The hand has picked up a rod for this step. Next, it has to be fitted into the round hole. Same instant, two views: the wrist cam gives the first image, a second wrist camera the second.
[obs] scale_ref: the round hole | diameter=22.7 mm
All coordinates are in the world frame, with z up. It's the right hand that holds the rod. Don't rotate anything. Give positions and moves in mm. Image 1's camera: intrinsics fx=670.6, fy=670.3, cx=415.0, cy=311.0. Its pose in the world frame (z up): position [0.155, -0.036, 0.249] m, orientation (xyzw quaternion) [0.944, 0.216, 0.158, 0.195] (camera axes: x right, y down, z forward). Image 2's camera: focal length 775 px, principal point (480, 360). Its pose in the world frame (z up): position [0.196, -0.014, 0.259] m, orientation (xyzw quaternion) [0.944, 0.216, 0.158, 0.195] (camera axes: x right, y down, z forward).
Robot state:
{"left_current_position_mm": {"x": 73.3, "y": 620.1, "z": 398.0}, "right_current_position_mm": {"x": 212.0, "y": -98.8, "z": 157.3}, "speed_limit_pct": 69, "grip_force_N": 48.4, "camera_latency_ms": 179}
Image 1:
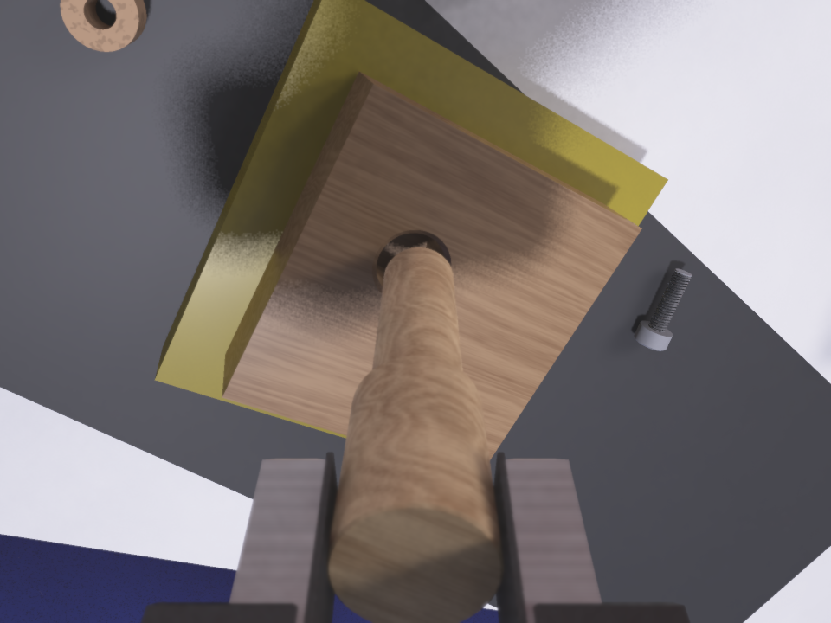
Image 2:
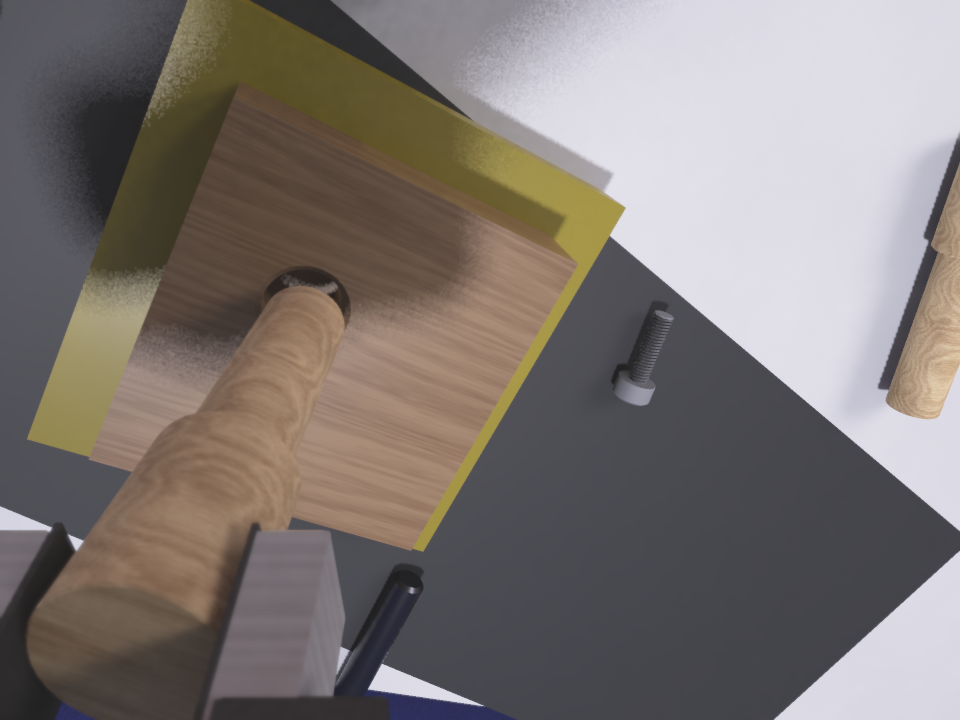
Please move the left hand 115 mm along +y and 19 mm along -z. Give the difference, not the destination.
{"x": 0.0, "y": 115.0, "z": -19.0}
